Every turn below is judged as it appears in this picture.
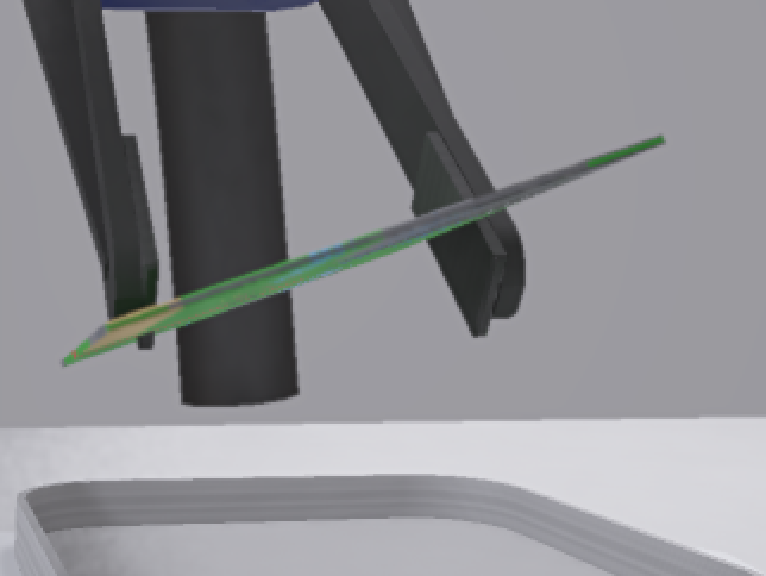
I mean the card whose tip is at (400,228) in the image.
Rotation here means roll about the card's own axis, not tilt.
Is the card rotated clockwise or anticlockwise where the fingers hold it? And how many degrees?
17° anticlockwise
